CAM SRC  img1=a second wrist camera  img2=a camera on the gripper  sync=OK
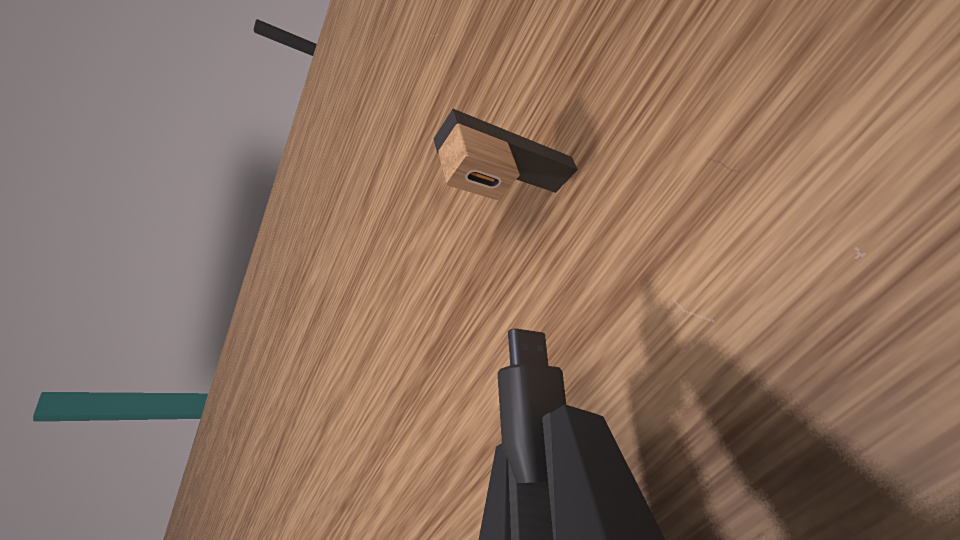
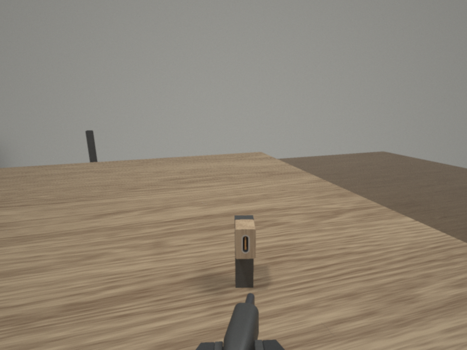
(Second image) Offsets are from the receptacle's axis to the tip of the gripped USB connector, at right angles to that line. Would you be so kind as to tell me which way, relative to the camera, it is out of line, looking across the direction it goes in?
Toward the camera
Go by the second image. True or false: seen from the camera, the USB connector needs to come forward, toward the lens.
False
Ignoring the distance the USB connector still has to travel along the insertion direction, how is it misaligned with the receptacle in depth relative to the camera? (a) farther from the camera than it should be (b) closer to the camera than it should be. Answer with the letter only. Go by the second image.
b
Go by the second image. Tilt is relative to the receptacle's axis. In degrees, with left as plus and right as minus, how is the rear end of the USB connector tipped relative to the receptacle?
+14°
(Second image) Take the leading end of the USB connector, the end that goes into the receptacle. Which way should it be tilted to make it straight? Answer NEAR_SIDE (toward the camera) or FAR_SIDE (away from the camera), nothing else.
NEAR_SIDE
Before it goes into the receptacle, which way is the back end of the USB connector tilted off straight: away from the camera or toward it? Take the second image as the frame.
The back end is tilted 3° toward the camera.
